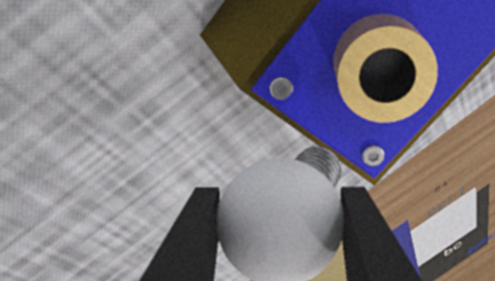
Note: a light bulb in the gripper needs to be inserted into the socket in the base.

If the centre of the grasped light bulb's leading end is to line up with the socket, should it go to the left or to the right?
Right
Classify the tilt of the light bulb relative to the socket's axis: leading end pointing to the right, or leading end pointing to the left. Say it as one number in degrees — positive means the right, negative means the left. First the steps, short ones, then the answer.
Leading end at (318, 167)
30 mm back along its center line: (275, 228)
If it were straight, that would be at (327, 231)
The difference has a component of 48.8 px to the left
At about 4.88 px/mm, that's 48.8 / 4.88 = 10.0 mm
Its rear end leans asin(10.0 / 30) = 19° that way, so its leading end points to the right
Final answer: 19
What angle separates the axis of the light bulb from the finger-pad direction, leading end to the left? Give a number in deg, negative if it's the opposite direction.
-20
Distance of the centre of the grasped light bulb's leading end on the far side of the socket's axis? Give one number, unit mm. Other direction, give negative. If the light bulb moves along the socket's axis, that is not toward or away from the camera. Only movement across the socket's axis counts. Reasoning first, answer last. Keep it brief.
Leading end at (318, 167), socket at (387, 76)
Gap along the axis ≈ 2.0 mm
Pushed straight in, it lands at (318, 163)
Its miss has a component of 65.4 px further from the camera
Scale that way ≈ 3.86 px/mm
Offset = 65.4 / 3.86 = 16.9 mm
Final answer: 16.9
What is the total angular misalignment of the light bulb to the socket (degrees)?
20°
